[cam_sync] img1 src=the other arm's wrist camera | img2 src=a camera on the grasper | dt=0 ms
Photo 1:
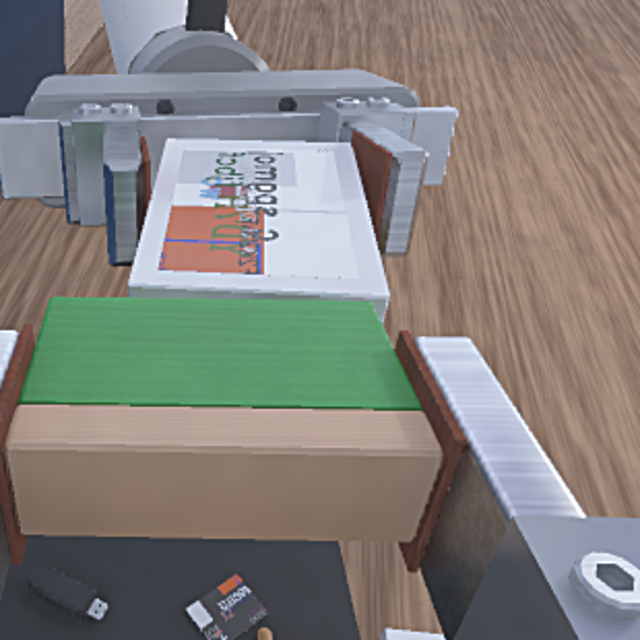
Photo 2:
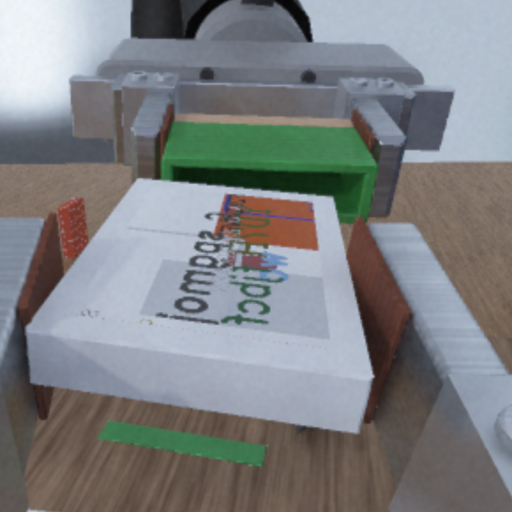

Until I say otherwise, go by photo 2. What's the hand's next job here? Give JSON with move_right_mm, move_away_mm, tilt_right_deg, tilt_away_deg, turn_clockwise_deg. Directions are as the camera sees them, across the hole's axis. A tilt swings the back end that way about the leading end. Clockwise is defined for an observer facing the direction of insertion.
{"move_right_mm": 8.3, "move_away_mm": 1.3, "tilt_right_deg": 5, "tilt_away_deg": 6, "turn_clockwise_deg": -1}

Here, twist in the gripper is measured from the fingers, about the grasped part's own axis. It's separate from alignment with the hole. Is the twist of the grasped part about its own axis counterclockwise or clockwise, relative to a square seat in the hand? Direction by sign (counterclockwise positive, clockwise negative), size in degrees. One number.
-1

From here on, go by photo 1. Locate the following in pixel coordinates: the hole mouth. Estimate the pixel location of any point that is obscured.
(208, 340)

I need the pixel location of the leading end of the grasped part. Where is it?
(254, 312)

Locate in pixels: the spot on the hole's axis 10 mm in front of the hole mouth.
(205, 309)

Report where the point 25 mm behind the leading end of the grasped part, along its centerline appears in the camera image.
(255, 239)

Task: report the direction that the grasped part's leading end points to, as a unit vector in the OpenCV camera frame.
[-0.11, 0.66, -0.74]

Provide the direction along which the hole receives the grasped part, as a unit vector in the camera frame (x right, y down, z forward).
[-0.02, 0.59, -0.80]

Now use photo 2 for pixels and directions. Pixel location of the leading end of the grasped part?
(231, 205)

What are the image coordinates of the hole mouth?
(266, 191)

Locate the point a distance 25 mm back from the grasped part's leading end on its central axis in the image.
(220, 251)

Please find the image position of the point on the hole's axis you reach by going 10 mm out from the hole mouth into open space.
(268, 210)

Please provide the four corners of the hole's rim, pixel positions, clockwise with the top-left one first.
(173, 167), (365, 175), (357, 215), (172, 206)

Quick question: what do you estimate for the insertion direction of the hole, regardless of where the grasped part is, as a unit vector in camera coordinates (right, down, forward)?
[0.09, -0.51, 0.85]

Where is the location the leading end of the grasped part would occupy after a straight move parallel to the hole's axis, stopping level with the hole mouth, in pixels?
(231, 189)

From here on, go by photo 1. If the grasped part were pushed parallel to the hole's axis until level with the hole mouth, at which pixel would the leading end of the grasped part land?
(259, 340)

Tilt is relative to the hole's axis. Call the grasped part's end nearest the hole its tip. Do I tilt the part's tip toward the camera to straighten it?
Yes.

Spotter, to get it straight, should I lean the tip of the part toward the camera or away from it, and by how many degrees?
Toward the camera, 4°

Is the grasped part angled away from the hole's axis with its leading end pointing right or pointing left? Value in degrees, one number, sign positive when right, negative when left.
-6

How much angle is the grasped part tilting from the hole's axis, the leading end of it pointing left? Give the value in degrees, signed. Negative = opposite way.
+6
